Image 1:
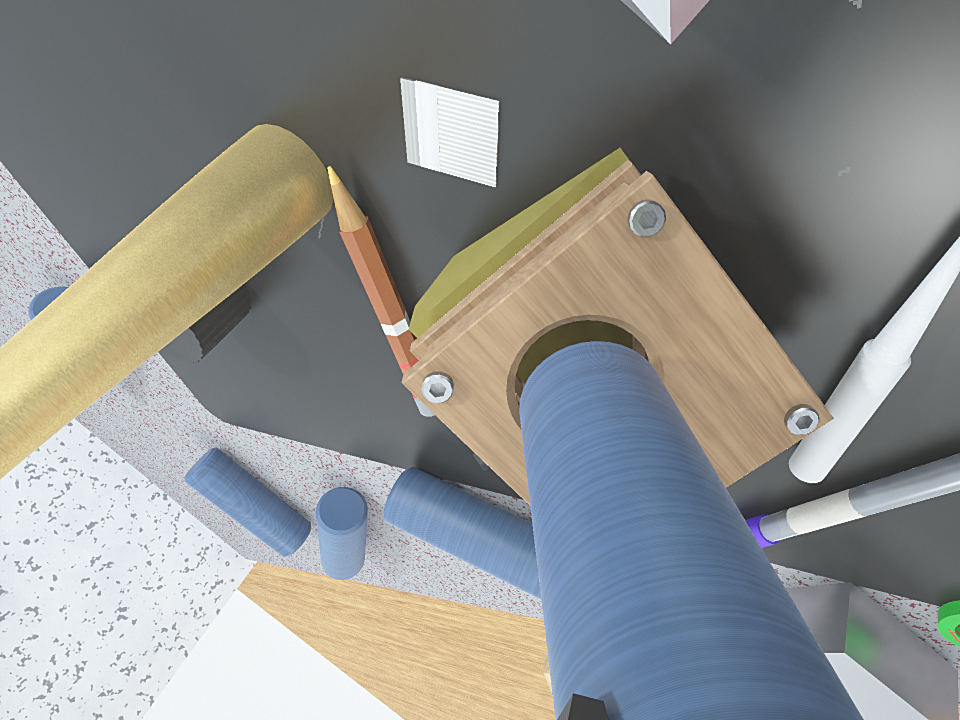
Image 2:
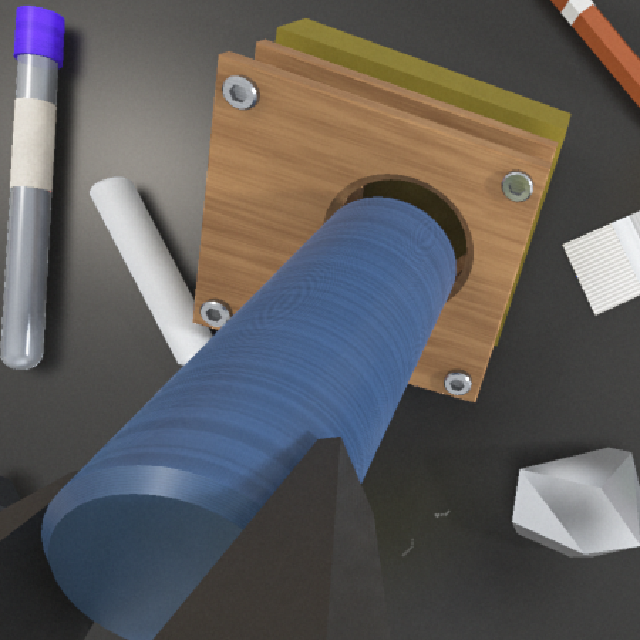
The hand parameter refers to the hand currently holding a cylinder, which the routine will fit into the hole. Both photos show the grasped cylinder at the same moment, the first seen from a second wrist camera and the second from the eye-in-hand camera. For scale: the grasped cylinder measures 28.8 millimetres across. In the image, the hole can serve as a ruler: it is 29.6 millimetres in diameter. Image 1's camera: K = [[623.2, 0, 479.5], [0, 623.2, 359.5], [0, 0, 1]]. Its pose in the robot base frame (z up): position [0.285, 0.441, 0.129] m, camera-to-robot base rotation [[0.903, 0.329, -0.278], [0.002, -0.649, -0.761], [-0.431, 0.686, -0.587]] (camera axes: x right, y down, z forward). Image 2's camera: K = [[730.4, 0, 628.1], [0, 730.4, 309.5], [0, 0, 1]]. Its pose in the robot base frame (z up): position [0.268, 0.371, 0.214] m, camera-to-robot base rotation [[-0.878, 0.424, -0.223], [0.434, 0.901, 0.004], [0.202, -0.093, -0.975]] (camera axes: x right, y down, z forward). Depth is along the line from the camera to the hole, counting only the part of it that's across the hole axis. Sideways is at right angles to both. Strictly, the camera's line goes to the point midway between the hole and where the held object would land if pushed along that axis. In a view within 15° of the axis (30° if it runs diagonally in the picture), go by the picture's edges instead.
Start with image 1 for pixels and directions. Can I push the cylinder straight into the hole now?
Yes. It's lined up and straight, so push it straight in.
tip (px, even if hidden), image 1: x=589, y=403
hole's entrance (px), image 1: x=585, y=388
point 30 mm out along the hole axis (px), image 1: x=612, y=470
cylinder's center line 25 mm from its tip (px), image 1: x=614, y=475
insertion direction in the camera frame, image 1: [0.00, -0.41, 0.91]
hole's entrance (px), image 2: x=398, y=246
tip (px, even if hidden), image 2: x=390, y=257
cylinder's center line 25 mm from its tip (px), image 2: x=353, y=312
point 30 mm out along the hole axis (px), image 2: x=355, y=309
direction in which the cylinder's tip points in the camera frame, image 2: [-0.01, -0.47, 0.88]
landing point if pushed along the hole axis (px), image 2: x=398, y=246
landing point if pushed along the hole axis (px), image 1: x=585, y=388
